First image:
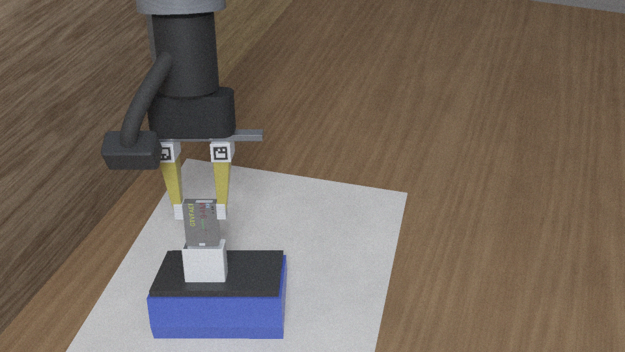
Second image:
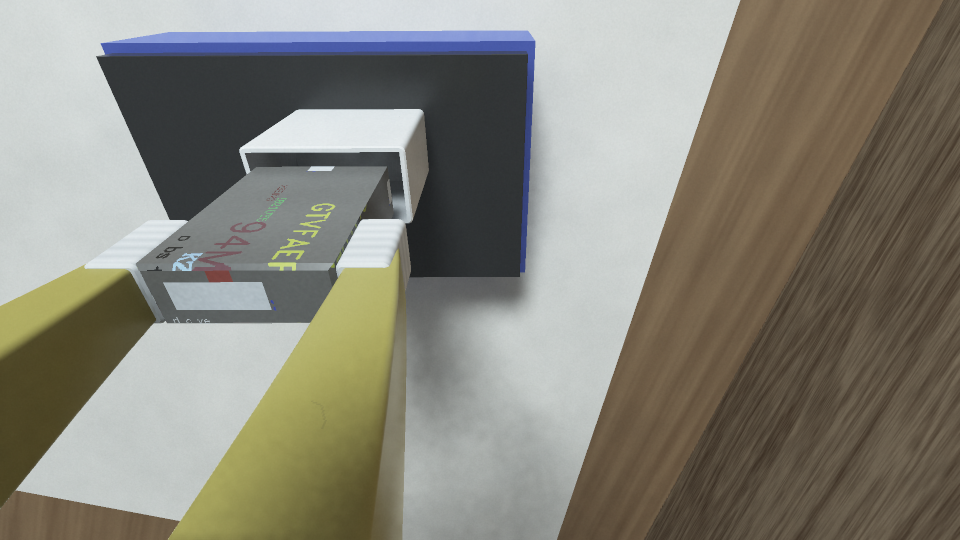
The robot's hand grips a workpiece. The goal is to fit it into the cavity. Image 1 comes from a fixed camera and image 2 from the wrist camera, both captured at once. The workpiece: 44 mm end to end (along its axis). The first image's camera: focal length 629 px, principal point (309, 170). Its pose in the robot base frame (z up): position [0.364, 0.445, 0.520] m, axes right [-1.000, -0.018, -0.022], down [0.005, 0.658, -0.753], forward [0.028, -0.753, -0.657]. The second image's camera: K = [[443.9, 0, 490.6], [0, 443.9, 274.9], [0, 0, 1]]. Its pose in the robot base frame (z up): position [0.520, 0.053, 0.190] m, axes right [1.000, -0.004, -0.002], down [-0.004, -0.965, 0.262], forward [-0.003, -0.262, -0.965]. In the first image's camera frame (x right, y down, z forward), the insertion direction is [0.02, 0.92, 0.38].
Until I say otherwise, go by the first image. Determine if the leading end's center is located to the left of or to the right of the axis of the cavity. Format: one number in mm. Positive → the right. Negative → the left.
0
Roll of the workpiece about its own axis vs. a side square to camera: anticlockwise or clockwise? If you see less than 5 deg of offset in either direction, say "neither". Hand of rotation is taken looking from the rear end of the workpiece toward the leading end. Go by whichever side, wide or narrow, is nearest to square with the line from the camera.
clockwise
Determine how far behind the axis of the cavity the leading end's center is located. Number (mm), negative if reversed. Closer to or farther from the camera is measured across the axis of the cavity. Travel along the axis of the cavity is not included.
0
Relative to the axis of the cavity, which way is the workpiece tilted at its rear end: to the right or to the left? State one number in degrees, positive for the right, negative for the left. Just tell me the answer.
0.0
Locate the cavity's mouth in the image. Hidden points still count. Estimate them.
(203, 244)
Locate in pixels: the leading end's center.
(203, 243)
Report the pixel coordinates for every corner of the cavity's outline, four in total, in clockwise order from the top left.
(186, 239), (224, 239), (221, 248), (182, 248)
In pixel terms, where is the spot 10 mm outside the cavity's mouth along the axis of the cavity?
(203, 234)
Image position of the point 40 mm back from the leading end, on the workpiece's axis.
(200, 205)
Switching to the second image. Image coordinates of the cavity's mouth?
(329, 187)
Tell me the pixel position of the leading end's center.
(328, 189)
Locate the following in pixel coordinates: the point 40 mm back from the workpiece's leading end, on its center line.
(254, 283)
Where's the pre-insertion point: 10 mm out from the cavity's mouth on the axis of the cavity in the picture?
(316, 205)
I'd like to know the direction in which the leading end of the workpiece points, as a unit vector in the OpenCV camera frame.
[0.00, -0.56, 0.83]
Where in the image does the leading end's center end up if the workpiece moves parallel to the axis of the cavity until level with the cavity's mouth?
(329, 187)
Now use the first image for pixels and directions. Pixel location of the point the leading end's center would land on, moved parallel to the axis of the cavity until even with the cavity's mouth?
(203, 244)
